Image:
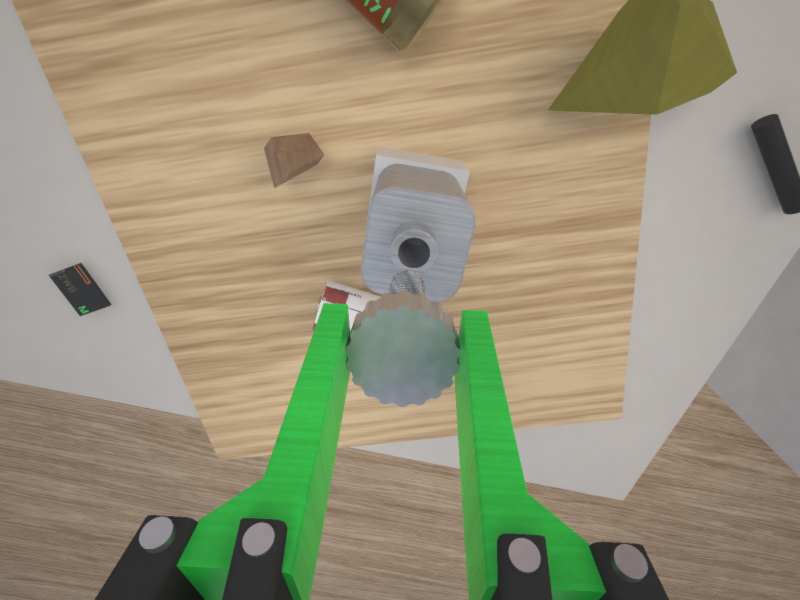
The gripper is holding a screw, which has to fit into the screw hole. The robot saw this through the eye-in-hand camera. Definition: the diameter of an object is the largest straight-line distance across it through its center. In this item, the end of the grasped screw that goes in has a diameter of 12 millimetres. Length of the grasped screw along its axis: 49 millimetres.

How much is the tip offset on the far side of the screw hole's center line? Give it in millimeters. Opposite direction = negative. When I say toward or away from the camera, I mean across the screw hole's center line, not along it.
5

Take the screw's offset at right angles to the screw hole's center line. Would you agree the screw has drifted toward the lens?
No

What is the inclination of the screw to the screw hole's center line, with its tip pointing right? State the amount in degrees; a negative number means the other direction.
1

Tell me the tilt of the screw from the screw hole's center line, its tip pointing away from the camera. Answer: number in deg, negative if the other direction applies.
3

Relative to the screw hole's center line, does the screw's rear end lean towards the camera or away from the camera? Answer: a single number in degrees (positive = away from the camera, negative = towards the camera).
-3

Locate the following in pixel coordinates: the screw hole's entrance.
(414, 253)

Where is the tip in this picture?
(407, 285)

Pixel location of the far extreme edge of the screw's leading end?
(407, 300)

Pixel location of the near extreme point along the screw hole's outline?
(413, 237)

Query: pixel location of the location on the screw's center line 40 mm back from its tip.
(403, 341)

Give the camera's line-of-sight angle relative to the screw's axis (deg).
22°

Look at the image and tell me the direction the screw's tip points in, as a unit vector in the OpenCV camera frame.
[0.04, -0.40, 0.91]

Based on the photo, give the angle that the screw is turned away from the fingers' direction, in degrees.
16°

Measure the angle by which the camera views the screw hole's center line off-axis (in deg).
20°

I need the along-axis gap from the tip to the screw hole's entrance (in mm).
19 mm

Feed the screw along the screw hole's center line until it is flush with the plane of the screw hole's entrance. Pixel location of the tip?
(407, 265)
